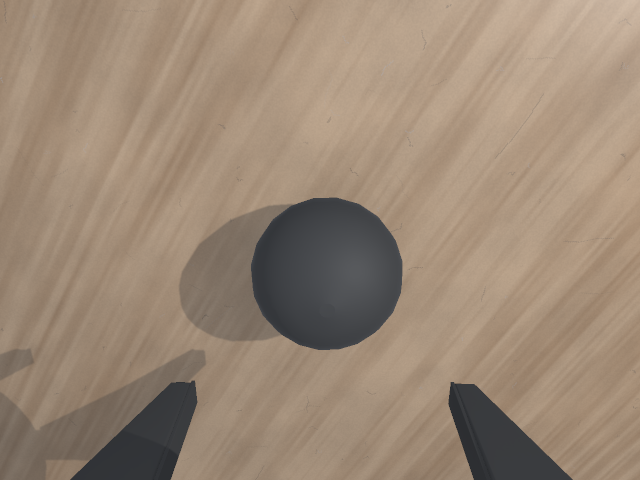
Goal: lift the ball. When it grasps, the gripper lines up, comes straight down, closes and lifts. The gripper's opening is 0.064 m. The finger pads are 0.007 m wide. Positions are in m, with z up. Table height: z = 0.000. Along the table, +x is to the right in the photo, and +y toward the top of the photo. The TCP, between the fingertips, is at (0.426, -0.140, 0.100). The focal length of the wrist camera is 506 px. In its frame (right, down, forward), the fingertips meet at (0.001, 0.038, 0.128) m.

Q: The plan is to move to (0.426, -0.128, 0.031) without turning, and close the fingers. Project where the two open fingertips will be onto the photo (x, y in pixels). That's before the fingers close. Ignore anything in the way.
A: (237, 245) and (410, 246)

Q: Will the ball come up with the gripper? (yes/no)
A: yes

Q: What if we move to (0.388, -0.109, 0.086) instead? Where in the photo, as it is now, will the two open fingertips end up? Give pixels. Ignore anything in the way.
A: (52, 258) and (301, 259)

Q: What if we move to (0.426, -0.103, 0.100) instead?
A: (181, 256) and (464, 257)

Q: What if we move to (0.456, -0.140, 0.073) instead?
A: (317, 334) and (529, 335)

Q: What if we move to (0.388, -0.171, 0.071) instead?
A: (111, 412) and (306, 413)

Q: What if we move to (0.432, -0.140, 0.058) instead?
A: (244, 308) and (437, 309)

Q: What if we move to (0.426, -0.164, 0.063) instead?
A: (229, 378) and (418, 379)

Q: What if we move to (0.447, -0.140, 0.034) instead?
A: (293, 277) and (465, 277)

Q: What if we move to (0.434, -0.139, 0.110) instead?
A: (220, 416) and (495, 418)
